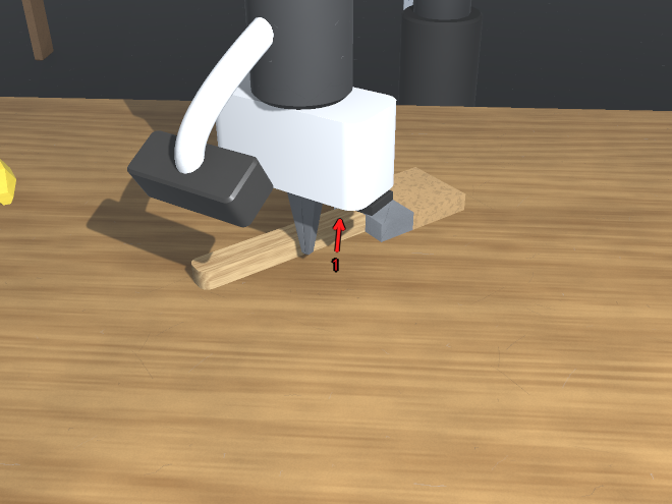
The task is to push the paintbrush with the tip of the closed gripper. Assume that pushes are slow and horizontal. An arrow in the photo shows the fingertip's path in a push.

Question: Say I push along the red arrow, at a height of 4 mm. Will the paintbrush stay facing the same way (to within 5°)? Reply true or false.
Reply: false
